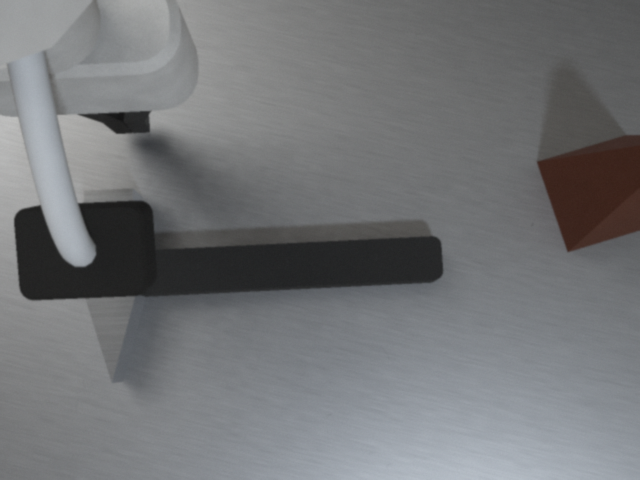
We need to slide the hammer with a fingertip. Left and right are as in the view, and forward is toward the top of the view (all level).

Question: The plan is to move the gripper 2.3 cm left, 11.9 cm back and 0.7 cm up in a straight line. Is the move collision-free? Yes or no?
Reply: No
